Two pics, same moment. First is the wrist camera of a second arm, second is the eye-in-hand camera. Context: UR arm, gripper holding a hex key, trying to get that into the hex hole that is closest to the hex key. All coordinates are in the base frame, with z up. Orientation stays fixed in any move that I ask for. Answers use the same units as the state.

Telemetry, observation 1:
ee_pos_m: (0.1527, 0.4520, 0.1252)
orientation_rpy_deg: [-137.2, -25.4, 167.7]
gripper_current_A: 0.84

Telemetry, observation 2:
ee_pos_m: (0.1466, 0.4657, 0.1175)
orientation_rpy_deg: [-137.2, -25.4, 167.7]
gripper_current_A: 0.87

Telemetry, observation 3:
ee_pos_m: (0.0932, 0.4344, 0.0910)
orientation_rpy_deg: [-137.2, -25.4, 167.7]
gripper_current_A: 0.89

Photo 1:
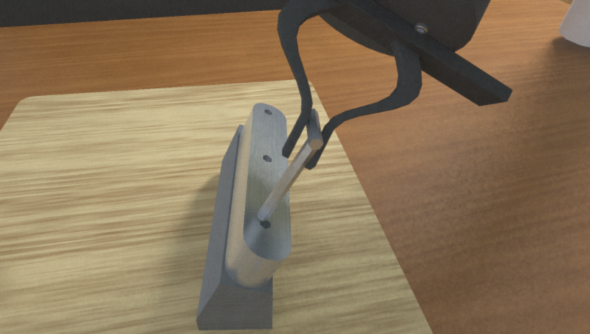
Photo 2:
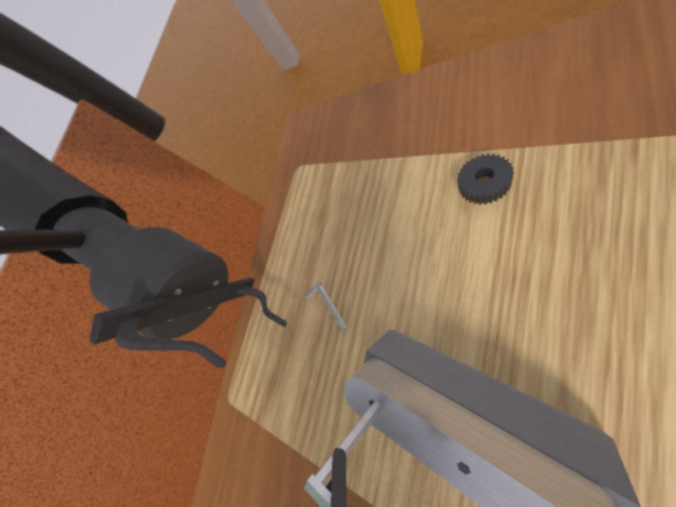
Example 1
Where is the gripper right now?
(0.0932, 0.4344, 0.0910)

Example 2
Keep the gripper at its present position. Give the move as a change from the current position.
(0.0000, 0.0000, 0.0000)

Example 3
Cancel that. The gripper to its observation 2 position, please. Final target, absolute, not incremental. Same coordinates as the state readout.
(0.1466, 0.4657, 0.1175)
